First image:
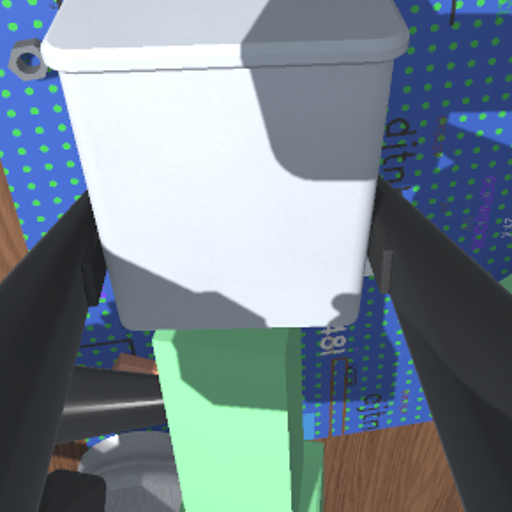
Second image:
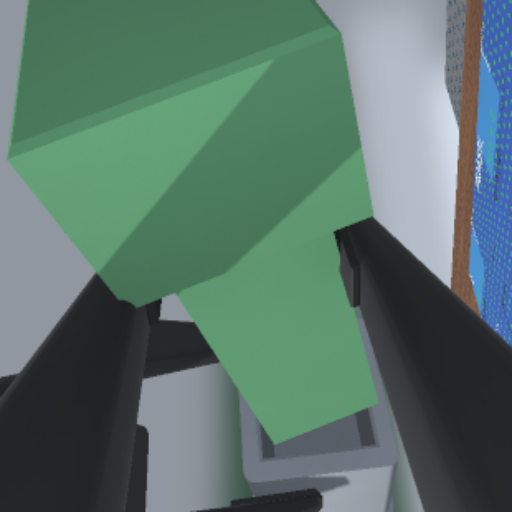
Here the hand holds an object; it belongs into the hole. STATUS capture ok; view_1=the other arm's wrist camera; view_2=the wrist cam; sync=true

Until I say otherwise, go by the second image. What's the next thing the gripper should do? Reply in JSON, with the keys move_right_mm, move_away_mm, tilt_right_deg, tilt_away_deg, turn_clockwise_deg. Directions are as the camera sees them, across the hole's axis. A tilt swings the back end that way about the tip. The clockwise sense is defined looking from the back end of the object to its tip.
{"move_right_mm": -0.2, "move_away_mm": 2.5, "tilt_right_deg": 8, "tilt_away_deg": -2, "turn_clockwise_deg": 11}
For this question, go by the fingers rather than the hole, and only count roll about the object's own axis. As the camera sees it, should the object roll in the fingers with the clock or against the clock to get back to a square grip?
with the clock
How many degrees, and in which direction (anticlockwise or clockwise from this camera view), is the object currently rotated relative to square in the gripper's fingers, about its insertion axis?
11°, anticlockwise
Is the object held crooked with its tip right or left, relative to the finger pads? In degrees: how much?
12° right
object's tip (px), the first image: (230, 296)
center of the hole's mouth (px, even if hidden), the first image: (237, 236)
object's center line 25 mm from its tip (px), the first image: (237, 367)
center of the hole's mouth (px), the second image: (310, 391)
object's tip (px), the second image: (308, 371)
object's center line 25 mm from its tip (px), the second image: (290, 328)
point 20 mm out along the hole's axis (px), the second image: (306, 364)
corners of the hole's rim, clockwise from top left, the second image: (253, 346), (352, 334), (376, 443), (262, 457)
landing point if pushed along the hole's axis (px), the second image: (312, 399)
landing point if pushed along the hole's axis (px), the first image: (226, 236)
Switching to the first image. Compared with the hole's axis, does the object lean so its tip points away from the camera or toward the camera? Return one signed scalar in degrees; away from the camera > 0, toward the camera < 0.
8
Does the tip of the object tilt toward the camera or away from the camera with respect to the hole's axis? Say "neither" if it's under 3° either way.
away
